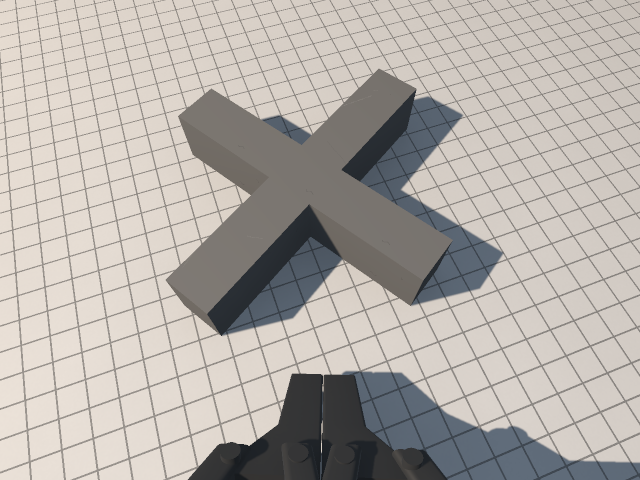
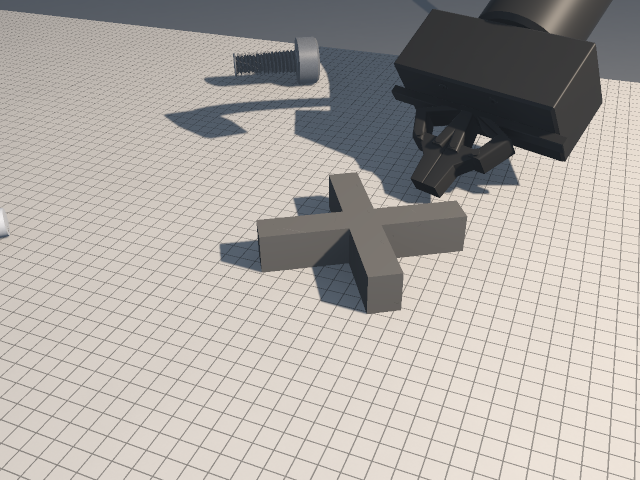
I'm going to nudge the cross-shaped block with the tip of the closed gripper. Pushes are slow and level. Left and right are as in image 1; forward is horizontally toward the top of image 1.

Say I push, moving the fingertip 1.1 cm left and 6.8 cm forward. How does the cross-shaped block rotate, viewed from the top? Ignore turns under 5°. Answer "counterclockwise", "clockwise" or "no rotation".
clockwise

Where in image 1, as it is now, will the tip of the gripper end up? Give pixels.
(289, 189)

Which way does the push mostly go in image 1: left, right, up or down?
up

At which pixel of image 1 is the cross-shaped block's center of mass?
(306, 192)

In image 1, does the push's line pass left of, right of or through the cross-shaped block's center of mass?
Left of it
